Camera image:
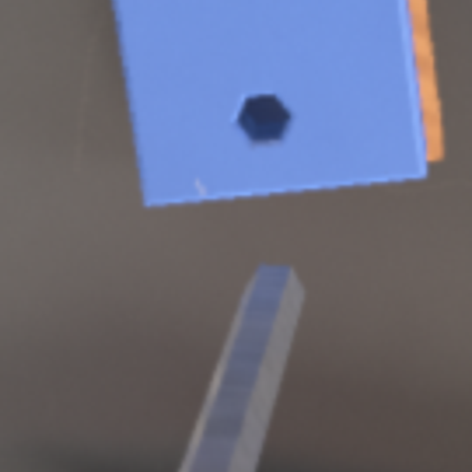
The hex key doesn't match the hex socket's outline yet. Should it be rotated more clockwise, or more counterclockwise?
It should be rotated more counterclockwise.
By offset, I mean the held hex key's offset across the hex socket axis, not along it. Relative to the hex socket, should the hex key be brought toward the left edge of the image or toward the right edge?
It should be brought toward the left edge.
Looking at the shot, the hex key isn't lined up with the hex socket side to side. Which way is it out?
Right
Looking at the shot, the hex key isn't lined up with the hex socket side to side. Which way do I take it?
Left
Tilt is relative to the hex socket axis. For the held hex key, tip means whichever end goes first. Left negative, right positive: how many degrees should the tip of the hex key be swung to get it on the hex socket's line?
-3.3°
